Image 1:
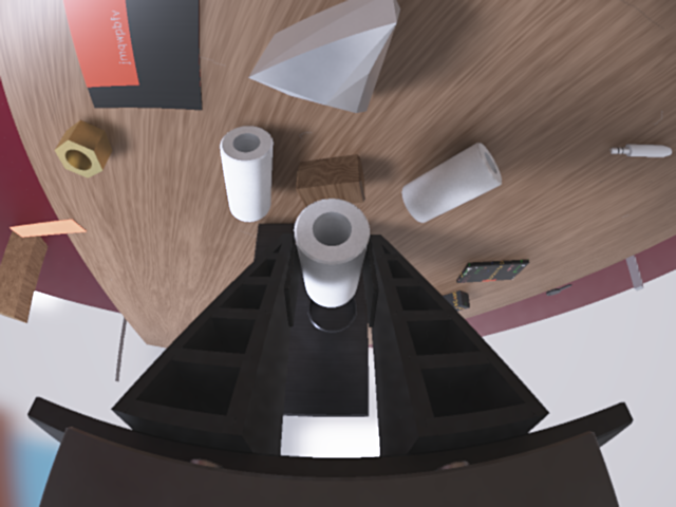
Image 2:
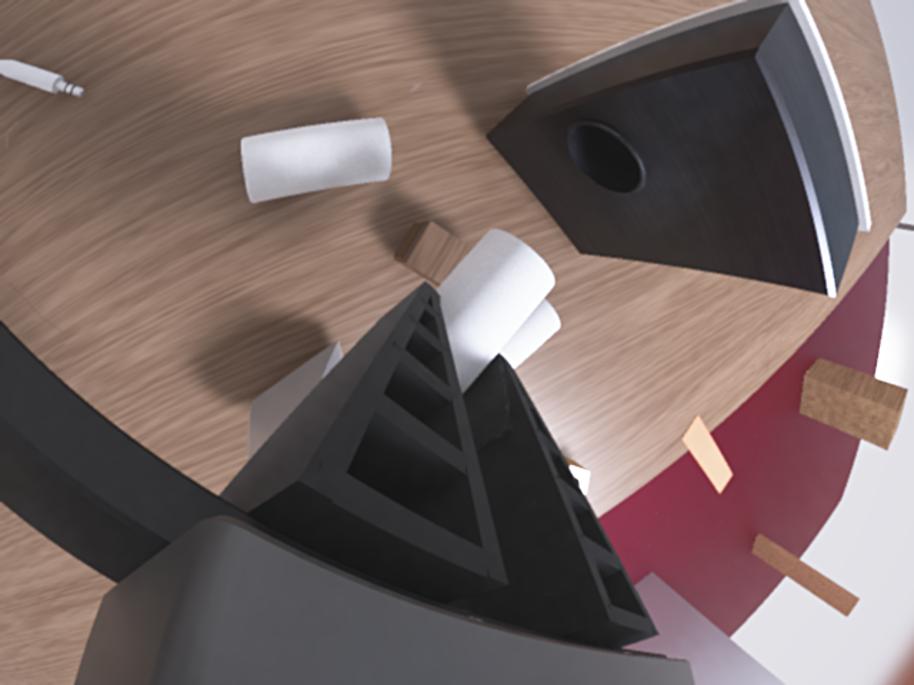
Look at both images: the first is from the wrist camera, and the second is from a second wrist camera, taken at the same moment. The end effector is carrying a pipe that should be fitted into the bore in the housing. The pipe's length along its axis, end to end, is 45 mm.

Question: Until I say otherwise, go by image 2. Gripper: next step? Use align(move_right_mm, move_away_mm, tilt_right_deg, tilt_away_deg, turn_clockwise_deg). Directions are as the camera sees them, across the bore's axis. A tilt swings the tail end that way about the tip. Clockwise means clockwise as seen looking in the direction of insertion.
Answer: align(-0.6, -0.2, 0, 0, 0)
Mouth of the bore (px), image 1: (332, 307)
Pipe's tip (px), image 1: (331, 281)
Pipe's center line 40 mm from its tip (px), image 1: (331, 237)
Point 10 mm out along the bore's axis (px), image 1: (332, 302)
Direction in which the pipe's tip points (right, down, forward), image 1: [-0.01, 0.41, 0.91]
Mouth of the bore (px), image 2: (603, 160)
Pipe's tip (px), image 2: (520, 258)
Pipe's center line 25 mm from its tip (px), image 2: (457, 331)
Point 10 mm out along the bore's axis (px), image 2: (584, 181)
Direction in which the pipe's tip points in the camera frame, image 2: [0.65, -0.76, 0.06]
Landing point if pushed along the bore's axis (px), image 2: (604, 162)
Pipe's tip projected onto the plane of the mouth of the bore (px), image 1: (331, 307)

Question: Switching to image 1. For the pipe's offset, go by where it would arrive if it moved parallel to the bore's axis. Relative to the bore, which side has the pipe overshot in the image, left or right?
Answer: Left
